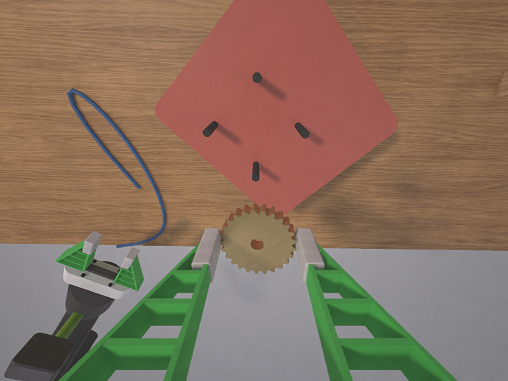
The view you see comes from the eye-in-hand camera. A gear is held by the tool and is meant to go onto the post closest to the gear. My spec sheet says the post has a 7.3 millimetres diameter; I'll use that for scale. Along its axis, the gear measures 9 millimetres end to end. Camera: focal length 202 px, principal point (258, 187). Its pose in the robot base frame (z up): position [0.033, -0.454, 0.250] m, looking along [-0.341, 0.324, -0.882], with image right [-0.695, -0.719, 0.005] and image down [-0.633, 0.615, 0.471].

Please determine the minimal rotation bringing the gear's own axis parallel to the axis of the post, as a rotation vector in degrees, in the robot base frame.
[0, -8, 0]
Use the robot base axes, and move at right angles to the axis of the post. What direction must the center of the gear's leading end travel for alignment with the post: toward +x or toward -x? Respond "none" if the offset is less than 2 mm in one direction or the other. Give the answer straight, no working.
+x
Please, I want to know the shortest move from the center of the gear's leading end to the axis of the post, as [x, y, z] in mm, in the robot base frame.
[3.2, 0.0, 0.0]
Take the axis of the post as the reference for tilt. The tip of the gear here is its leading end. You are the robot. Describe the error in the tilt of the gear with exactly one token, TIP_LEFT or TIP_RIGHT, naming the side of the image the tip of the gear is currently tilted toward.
TIP_RIGHT
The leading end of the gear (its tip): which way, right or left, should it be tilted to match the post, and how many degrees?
Left, 6°
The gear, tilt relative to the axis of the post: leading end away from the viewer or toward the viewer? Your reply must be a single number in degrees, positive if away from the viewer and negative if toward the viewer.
+6
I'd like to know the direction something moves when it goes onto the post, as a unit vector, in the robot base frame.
[0.00, 0.00, -1.00]
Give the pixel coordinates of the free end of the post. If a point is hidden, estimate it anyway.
(255, 178)
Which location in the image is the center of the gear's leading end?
(258, 235)
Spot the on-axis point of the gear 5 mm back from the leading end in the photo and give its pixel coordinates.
(257, 240)
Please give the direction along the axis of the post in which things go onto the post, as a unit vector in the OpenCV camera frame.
[0.00, -0.47, 0.88]
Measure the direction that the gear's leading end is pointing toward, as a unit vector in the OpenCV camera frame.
[0.10, -0.38, 0.92]
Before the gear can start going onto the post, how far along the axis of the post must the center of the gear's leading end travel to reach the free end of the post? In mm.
79 mm
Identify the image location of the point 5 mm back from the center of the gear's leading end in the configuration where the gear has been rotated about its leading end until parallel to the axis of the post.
(258, 241)
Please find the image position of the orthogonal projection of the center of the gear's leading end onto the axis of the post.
(255, 232)
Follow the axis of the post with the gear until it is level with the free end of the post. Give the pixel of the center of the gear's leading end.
(258, 180)
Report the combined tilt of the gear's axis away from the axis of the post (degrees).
8
